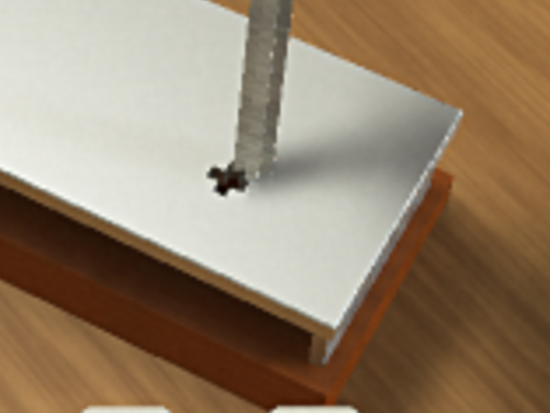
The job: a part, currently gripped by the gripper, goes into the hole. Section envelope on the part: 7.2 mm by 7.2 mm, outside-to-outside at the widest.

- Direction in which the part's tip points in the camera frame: [-0.08, 0.77, 0.63]
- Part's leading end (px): (252, 168)
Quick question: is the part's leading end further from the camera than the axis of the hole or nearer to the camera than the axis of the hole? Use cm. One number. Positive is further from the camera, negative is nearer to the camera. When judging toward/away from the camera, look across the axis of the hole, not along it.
0.16
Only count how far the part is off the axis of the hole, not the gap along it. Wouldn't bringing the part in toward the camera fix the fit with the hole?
Yes
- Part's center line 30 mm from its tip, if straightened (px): (261, 61)
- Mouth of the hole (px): (227, 179)
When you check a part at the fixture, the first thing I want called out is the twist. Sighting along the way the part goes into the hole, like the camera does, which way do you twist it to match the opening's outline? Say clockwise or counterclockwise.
clockwise
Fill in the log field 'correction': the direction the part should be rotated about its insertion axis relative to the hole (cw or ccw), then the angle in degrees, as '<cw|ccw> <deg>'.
cw 20
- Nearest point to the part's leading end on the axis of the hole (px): (228, 174)
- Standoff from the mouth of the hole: 0.14 cm
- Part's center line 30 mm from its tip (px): (269, 18)
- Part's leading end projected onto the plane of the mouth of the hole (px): (252, 173)
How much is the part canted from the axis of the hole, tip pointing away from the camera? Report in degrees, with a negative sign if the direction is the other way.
-22
